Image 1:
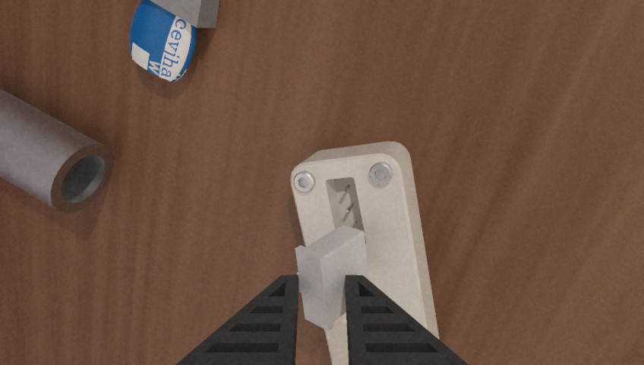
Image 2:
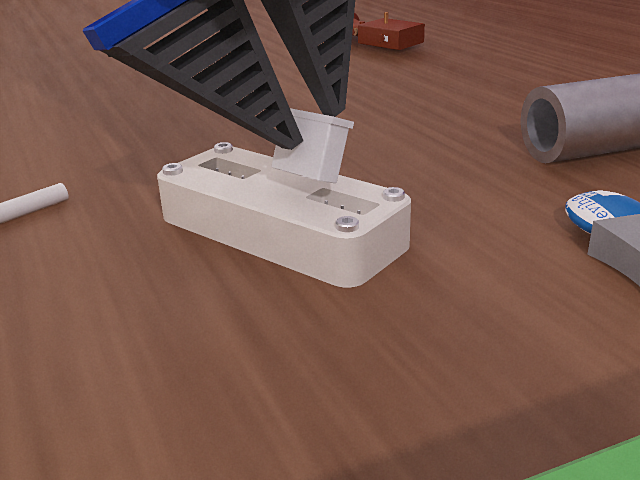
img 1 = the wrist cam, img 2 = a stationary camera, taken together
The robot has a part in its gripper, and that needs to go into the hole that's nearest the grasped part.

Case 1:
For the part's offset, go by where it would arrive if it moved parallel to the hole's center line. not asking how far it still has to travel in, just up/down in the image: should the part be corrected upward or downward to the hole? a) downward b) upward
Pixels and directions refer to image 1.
b
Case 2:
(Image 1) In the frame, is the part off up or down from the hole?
down
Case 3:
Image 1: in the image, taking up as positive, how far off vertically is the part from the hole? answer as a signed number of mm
-12 mm
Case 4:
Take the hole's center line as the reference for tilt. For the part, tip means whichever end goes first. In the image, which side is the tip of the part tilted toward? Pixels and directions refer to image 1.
Right
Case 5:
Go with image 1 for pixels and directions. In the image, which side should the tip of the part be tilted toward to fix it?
Left
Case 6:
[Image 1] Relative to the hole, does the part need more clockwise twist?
No.
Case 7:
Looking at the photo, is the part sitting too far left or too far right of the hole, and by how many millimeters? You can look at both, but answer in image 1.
Too far right, 5 mm
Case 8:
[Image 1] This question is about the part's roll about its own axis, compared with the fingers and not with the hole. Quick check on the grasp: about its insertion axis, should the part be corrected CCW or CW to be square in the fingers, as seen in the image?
CW
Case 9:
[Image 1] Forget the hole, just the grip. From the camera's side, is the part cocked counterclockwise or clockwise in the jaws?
counterclockwise
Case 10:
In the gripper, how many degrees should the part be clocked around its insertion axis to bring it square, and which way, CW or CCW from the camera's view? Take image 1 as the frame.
8° CW
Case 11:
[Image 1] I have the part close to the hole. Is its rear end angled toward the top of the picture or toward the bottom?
Bottom
